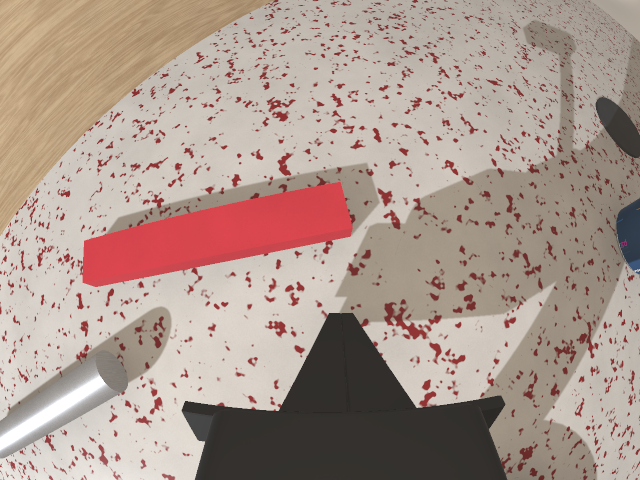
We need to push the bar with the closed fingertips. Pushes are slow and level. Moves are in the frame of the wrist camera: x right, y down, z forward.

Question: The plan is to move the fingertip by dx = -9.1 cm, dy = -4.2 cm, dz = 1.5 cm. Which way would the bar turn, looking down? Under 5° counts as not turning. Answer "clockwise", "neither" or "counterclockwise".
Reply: neither
